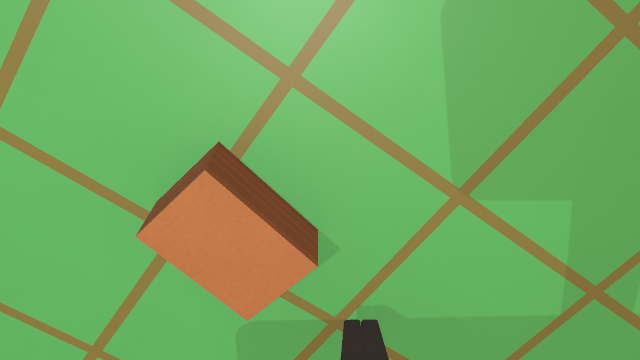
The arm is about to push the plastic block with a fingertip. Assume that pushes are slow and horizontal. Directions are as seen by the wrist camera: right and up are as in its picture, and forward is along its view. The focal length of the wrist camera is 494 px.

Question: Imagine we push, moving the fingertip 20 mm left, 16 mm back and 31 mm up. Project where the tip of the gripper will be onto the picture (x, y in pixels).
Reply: (275, 224)

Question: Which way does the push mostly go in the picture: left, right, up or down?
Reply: up

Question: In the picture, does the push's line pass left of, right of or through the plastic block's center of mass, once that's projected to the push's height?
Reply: Right of it

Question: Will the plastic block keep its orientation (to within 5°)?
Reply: No.
